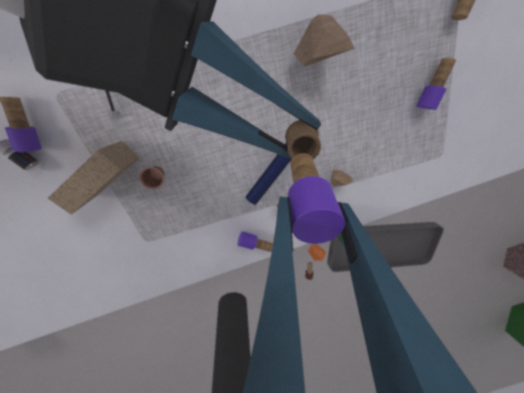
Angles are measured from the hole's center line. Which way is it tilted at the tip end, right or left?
left

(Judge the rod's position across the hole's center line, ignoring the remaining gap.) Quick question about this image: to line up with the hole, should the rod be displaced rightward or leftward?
It should be displaced rightward.

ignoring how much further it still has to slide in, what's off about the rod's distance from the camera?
it's too far

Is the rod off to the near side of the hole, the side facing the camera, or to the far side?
far

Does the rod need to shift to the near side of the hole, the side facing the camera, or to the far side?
near
